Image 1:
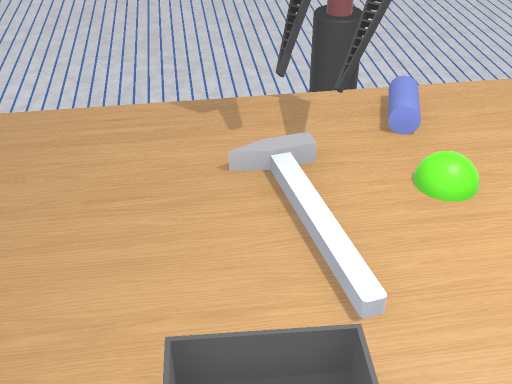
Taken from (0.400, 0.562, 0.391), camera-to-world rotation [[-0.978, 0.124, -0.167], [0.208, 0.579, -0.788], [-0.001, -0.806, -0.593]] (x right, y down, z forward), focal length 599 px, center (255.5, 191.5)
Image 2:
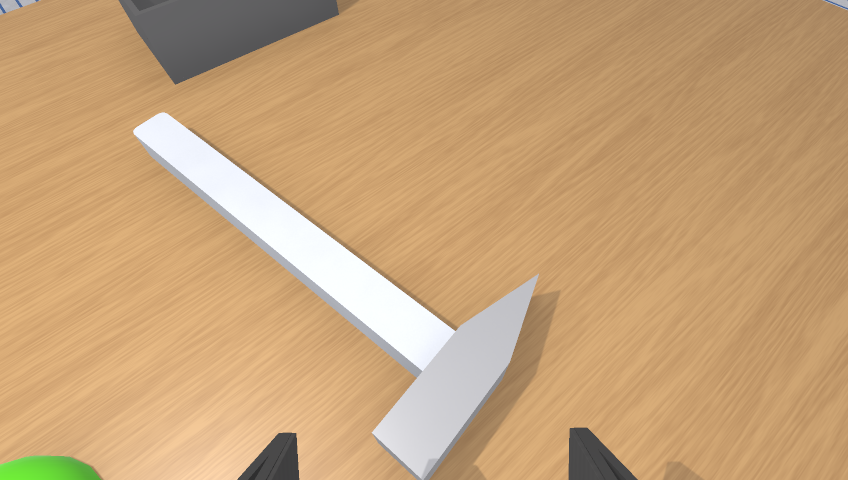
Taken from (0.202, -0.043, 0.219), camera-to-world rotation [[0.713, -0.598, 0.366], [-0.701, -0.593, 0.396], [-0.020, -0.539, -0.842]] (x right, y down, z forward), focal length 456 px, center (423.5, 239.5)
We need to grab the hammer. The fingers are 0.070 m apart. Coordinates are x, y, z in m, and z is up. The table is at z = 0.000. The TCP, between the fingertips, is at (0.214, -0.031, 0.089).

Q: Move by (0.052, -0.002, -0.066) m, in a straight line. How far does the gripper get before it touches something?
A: About 0.074 m

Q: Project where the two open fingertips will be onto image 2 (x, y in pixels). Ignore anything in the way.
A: (440, 388) and (606, 385)

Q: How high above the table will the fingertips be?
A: 0.022 m

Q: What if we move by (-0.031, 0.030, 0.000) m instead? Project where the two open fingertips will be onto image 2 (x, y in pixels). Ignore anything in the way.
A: (132, 463) and (401, 459)

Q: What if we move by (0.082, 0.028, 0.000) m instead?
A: (442, 215) and (643, 210)
